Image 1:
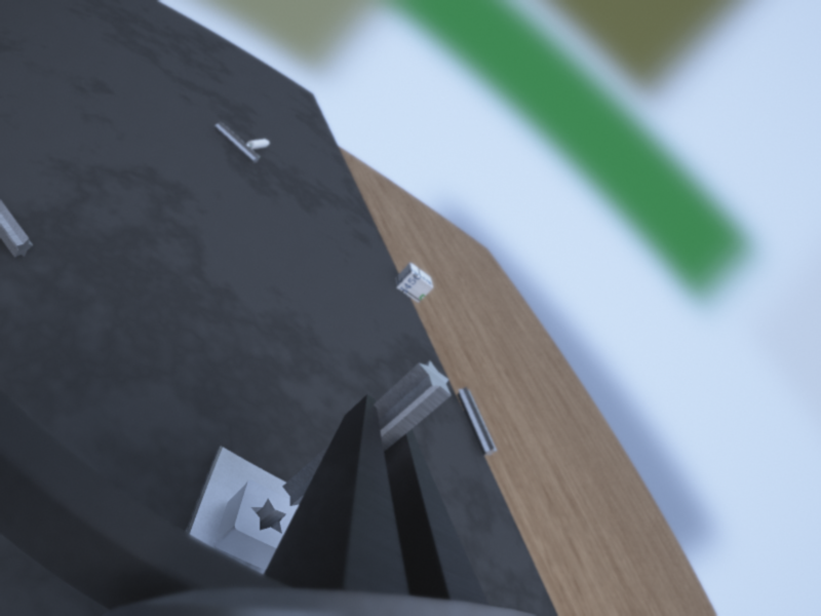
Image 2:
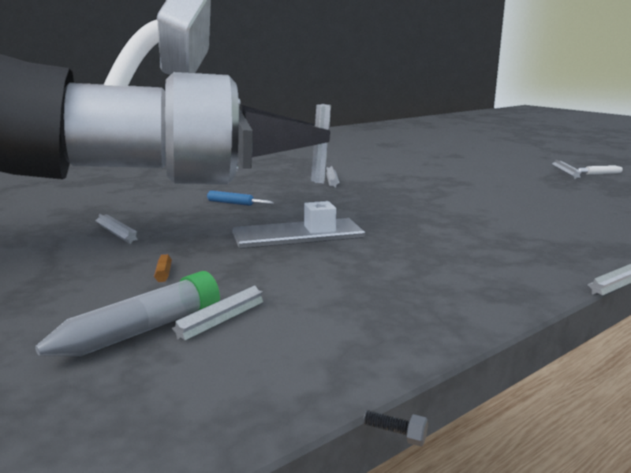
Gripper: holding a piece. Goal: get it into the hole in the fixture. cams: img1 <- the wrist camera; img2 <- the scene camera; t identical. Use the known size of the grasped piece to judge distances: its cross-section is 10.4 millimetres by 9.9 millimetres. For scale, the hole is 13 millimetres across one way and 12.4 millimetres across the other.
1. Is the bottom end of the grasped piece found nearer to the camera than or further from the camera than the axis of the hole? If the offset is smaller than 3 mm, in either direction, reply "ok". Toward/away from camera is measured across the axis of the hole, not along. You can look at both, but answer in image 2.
ok
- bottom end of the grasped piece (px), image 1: (297, 495)
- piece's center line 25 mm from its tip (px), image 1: (350, 451)
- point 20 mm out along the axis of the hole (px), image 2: (320, 180)
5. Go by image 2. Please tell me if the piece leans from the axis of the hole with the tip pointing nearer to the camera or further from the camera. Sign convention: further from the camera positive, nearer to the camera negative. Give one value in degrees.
1
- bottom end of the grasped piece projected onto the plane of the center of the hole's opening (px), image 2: (318, 205)
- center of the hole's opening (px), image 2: (319, 205)
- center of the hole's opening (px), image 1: (269, 516)
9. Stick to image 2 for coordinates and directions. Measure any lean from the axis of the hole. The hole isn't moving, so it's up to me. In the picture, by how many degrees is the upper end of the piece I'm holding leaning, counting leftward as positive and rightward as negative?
-4°
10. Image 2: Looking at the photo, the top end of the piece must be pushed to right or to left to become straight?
left
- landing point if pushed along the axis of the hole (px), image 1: (268, 519)
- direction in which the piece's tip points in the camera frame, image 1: [-0.68, 0.67, 0.31]
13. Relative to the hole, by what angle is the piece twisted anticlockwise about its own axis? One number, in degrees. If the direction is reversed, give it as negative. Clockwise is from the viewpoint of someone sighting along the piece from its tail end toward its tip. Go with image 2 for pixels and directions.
-3
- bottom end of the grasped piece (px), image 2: (318, 181)
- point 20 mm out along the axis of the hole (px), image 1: (300, 490)
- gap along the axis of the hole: 19 mm
